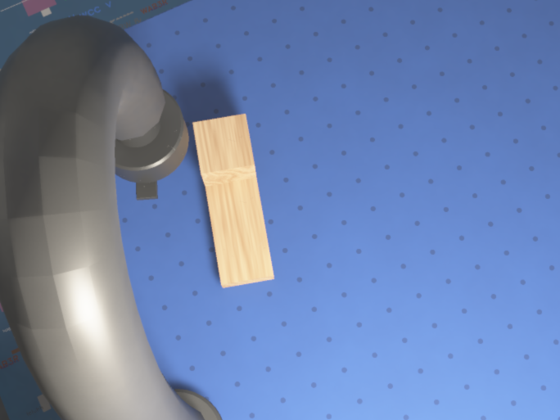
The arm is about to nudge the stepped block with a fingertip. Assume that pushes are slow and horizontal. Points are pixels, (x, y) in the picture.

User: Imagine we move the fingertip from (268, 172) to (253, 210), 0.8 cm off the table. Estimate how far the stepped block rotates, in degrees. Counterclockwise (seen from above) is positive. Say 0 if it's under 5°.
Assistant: -10
